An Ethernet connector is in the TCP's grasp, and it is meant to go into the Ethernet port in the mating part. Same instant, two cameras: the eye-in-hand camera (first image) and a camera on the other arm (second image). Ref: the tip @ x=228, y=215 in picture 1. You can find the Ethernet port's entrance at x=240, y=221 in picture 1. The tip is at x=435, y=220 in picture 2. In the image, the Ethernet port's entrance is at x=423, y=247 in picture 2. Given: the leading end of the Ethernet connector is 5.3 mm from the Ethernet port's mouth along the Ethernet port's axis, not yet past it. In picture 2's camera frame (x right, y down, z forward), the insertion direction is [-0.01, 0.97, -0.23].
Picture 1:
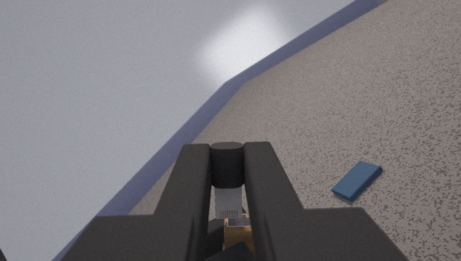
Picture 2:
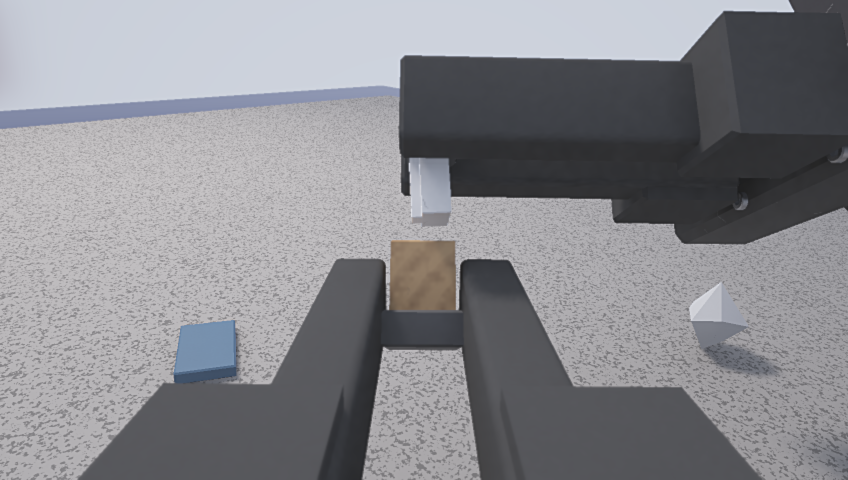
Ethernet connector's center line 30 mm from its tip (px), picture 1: x=226, y=149
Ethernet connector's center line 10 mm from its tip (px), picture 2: x=433, y=179
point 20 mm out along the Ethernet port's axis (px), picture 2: x=423, y=169
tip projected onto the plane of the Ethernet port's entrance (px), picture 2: x=435, y=242
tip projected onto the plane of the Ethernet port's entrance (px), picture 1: x=229, y=225
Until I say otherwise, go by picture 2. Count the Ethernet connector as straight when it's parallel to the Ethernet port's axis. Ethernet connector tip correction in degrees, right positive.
-3
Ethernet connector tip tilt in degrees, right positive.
3
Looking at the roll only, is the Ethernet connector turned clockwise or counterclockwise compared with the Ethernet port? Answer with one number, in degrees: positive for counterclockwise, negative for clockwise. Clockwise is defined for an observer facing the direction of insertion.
1
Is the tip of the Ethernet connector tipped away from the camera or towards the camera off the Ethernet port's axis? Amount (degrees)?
0°
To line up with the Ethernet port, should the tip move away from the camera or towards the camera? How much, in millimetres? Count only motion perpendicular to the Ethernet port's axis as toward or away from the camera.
away, 5.3 mm
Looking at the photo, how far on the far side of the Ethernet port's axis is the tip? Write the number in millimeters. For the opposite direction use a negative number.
-5.3
